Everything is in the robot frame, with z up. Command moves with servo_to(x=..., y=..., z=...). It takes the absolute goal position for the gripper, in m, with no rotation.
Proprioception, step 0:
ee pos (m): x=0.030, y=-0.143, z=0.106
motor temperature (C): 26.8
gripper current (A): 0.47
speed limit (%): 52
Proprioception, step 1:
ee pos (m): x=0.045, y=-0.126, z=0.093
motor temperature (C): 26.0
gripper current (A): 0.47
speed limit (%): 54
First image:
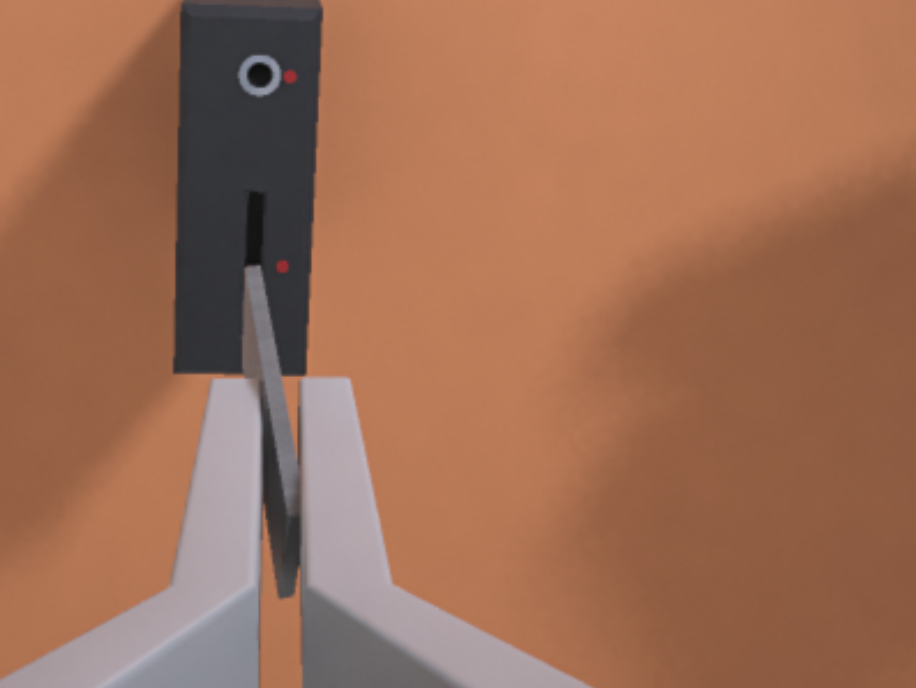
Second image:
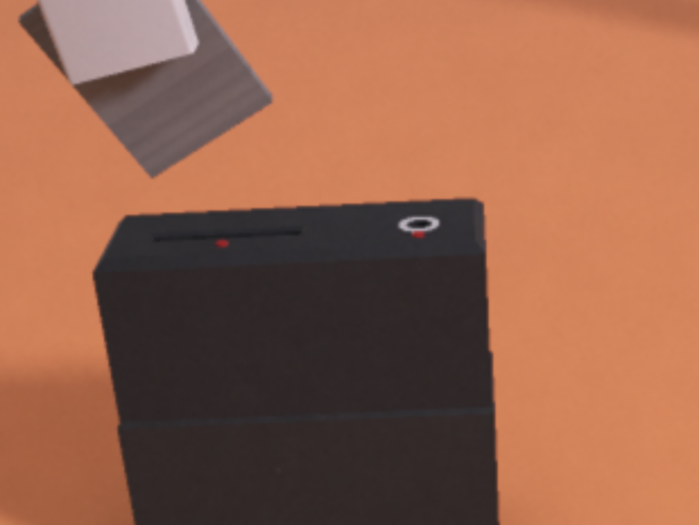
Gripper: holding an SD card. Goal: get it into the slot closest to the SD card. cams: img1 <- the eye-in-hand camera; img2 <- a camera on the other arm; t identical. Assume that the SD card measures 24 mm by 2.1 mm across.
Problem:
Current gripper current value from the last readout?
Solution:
0.47 A

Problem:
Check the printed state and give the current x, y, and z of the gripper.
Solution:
x=0.045, y=-0.126, z=0.093

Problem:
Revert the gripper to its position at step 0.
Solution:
servo_to(x=0.030, y=-0.143, z=0.106)
